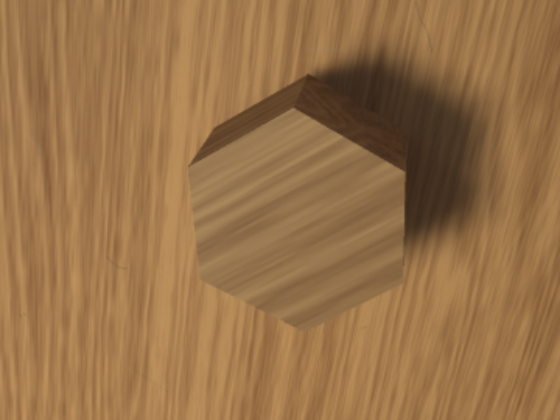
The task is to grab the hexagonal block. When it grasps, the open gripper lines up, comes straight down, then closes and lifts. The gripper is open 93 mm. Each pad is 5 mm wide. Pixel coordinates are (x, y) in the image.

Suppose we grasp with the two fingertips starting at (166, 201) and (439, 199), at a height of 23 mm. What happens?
It's held firmly, and lifts cleanly.
